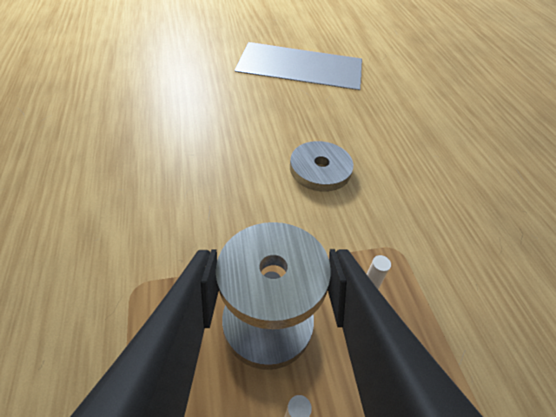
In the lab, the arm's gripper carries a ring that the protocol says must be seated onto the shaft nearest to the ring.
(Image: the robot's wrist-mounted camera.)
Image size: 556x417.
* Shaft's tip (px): [271, 279]
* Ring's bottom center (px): [273, 276]
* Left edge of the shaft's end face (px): [262, 278]
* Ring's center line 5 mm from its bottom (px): [273, 269]
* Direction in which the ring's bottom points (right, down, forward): [-0.01, 0.66, 0.75]
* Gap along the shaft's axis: 3.5 mm
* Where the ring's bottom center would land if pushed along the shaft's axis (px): [272, 281]
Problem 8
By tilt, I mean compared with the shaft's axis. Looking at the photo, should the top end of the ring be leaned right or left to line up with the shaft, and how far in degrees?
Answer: Right, 3°
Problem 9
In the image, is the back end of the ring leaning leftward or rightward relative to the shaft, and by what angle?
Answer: Leftward, 3°
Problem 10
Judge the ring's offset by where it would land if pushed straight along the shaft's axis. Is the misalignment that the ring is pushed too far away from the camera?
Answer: No
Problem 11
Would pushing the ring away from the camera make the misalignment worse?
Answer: No
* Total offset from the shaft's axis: 0.9 mm
